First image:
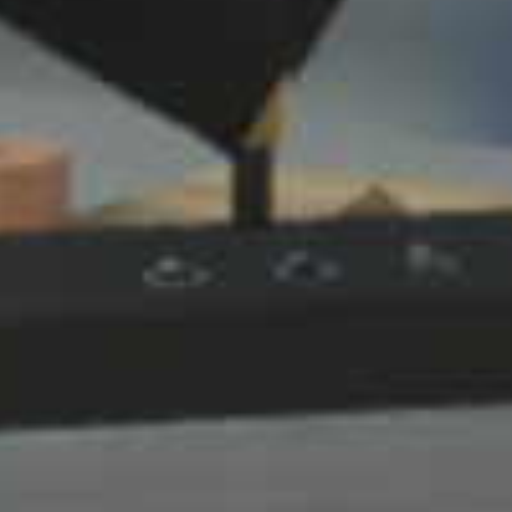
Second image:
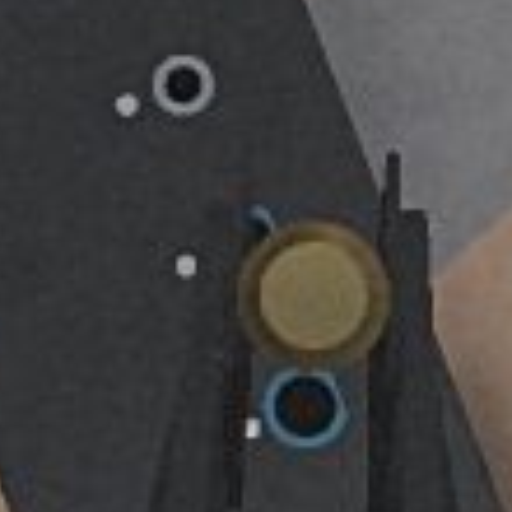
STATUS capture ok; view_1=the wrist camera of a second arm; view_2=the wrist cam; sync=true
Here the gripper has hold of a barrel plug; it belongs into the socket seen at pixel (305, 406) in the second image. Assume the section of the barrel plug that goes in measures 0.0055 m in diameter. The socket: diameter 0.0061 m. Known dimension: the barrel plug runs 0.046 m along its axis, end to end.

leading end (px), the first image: (251, 224)
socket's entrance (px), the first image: (176, 276)
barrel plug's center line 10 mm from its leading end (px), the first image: (251, 146)
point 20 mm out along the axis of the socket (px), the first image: (175, 122)
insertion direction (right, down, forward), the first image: [0.02, 0.94, 0.35]
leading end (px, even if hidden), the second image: (312, 302)
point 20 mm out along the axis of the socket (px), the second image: (304, 420)
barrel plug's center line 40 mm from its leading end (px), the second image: (313, 297)
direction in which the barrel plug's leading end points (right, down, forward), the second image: [-0.04, 0.16, 0.99]
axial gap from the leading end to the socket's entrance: 7.4 mm
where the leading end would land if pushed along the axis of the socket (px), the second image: (312, 304)
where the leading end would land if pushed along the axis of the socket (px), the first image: (251, 281)

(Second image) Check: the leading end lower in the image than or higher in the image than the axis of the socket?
higher

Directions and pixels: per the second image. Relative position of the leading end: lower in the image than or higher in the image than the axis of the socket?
higher
